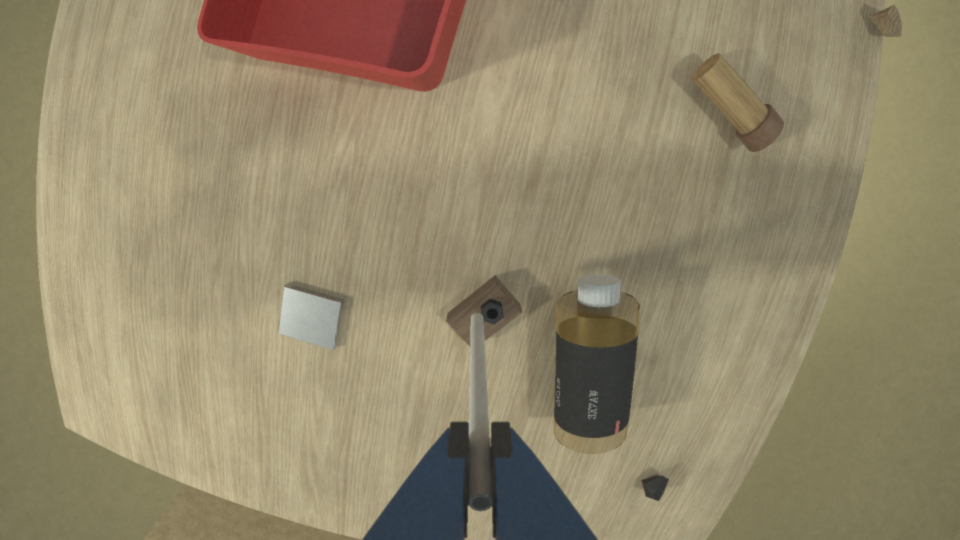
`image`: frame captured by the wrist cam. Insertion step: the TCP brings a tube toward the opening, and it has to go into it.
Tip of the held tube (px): (477, 318)
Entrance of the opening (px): (492, 313)
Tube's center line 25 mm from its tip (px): (477, 338)
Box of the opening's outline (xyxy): [486, 308, 498, 319]
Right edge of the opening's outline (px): (498, 313)
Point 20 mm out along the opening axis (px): (493, 327)
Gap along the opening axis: 25 mm
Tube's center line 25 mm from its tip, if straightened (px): (476, 338)
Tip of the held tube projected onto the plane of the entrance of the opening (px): (477, 302)
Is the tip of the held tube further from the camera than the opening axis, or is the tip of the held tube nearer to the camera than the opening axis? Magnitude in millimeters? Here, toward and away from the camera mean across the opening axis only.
7 mm nearer
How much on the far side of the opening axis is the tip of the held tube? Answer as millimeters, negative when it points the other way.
-7
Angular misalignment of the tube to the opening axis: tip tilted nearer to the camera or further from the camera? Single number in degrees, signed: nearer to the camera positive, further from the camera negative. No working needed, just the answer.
0
